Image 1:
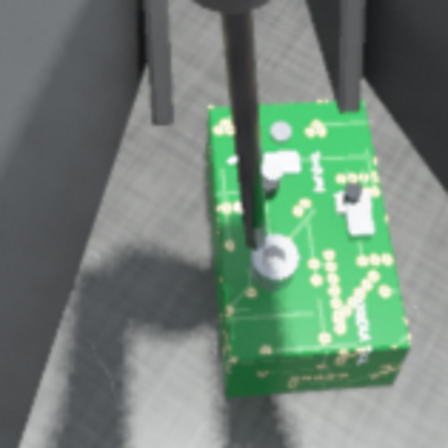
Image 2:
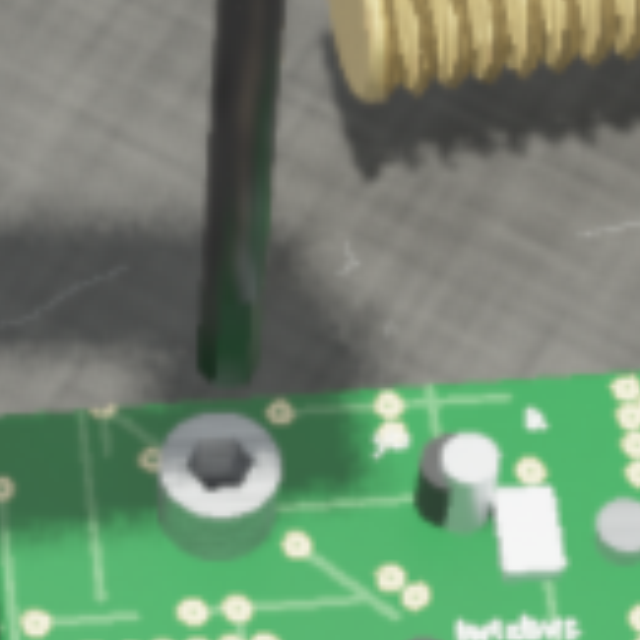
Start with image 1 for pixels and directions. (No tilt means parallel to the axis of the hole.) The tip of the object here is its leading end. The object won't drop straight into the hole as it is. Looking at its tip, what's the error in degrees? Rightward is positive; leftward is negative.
+6°
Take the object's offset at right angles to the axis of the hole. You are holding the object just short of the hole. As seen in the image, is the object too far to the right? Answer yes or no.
No
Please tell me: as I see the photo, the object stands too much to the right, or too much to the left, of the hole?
Too much to the left
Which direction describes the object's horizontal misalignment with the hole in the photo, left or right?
Left
